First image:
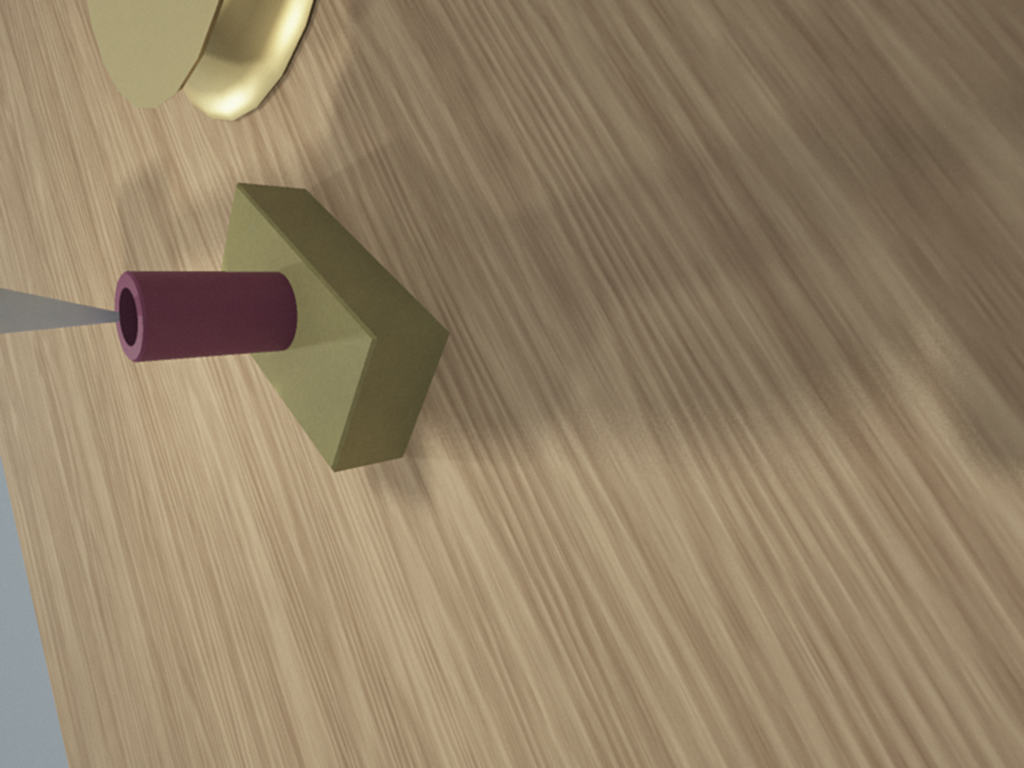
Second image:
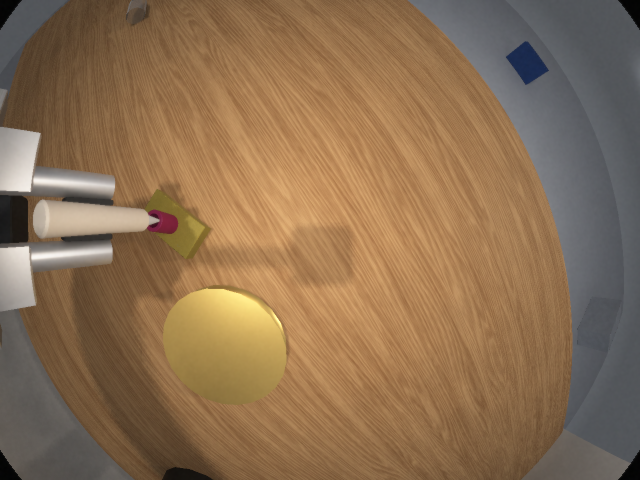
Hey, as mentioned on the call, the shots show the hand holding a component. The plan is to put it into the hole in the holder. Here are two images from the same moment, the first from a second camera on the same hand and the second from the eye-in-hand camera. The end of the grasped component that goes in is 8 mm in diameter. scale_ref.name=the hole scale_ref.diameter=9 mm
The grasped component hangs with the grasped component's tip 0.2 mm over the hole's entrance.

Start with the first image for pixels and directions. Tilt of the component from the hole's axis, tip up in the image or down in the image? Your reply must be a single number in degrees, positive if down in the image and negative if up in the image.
5.6
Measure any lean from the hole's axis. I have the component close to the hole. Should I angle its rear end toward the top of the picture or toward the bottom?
Bottom
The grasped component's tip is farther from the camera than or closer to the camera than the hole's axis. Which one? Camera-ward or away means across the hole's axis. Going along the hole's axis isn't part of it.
farther
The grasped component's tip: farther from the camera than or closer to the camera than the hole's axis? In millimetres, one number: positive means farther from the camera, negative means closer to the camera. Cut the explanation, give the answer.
4.3
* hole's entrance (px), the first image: [128, 317]
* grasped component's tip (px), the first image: [117, 317]
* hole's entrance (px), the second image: [153, 220]
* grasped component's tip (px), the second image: [158, 220]
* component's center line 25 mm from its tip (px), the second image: [135, 220]
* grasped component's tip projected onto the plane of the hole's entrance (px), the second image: [158, 220]
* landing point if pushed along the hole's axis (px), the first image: [119, 316]
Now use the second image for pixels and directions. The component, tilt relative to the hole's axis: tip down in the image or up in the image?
up
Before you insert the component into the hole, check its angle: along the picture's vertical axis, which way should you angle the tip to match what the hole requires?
Down
